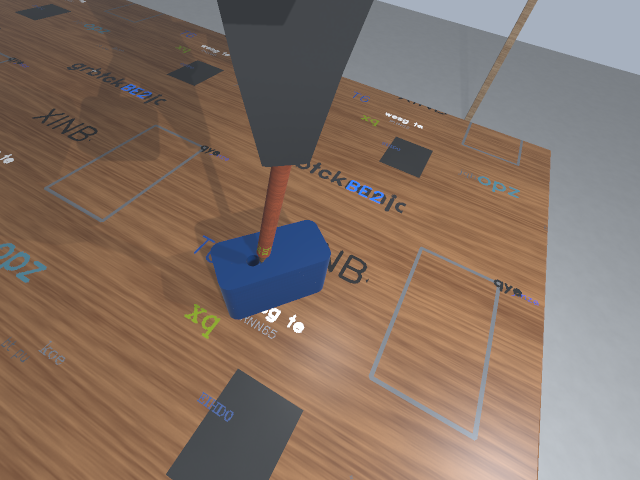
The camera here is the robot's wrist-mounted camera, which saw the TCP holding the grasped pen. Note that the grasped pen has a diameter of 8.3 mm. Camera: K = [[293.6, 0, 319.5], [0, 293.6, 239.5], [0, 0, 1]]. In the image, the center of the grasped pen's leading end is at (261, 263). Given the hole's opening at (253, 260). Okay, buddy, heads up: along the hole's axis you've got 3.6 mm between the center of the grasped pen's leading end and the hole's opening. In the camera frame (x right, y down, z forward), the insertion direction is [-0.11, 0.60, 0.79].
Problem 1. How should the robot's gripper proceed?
Tilt the grasped pen's tail end 8.7° left and 2.5° to the far side, pivoting on its lower end. Move the grasped pen 5 mm left and 5 mm to the far side. Then push it straight in.
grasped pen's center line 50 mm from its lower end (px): (271, 211)
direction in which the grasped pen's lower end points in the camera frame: [-0.26, 0.57, 0.78]
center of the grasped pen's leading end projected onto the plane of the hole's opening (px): (261, 266)
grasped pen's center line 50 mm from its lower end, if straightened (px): (255, 209)
